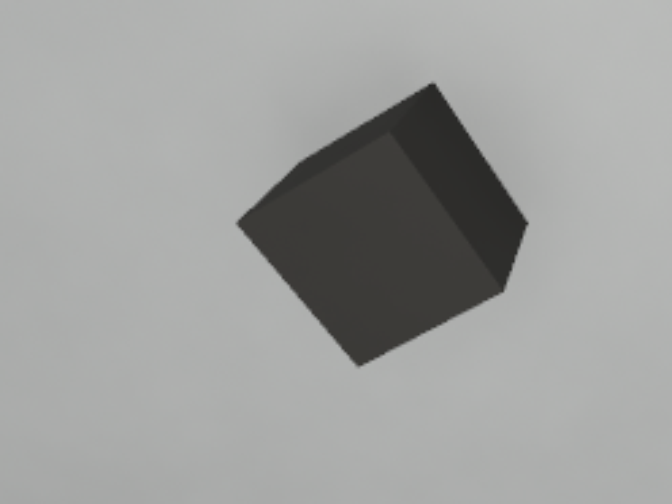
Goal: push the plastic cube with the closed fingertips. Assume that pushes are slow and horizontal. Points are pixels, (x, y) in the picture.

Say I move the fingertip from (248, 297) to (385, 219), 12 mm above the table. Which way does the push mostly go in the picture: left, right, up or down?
right

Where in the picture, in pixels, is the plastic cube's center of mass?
(396, 222)

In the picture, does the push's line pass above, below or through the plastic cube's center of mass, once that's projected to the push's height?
Through it

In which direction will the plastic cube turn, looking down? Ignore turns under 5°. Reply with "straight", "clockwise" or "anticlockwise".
straight
